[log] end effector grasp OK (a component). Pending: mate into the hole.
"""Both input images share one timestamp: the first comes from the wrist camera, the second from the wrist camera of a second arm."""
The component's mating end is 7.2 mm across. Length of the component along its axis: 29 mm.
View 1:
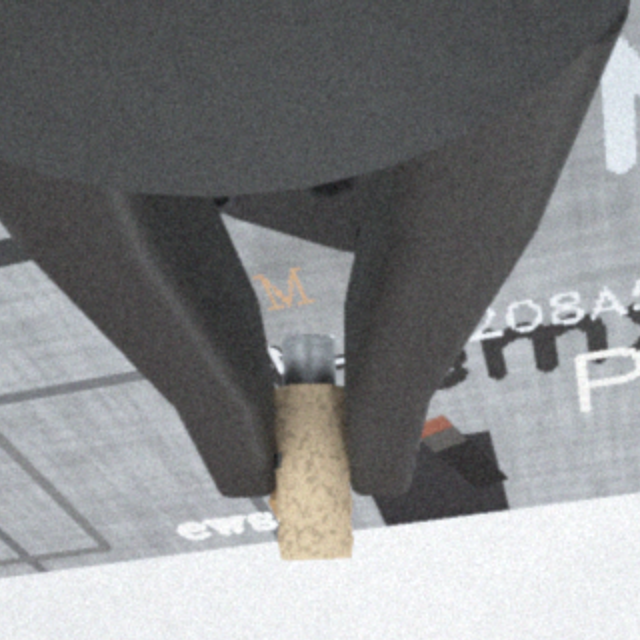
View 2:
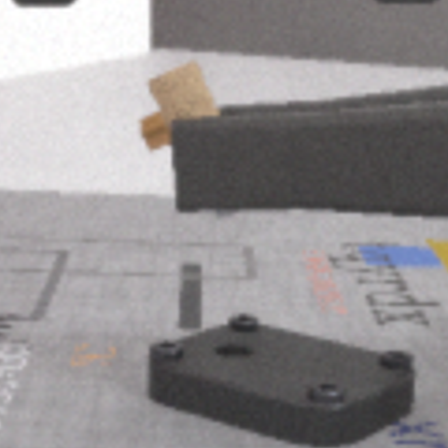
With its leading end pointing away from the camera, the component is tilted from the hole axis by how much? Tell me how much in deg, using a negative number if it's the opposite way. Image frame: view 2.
-4
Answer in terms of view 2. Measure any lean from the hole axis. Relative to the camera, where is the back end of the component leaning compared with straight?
Away from the camera
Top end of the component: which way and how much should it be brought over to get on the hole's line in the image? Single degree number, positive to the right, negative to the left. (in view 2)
26°
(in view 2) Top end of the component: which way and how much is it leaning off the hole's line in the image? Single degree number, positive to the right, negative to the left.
-26°
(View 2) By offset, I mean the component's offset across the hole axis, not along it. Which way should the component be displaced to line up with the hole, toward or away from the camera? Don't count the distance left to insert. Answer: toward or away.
toward
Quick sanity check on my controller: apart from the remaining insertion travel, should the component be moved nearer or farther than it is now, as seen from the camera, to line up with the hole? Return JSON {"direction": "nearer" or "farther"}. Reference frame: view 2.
{"direction": "nearer"}
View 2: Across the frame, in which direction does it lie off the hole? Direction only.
left
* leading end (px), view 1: (308, 340)
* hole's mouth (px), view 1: (328, 176)
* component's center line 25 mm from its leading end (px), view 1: (315, 527)
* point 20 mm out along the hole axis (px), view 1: (326, 289)
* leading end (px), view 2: (233, 212)
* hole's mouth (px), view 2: (233, 350)
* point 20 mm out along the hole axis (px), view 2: (238, 250)
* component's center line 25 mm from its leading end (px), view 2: (180, 91)
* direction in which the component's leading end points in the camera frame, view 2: [0.40, 0.90, 0.17]
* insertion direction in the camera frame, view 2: [-0.05, 0.97, 0.25]
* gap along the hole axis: 26.9 mm
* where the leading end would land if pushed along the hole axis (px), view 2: (228, 346)
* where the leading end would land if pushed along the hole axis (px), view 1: (311, 186)
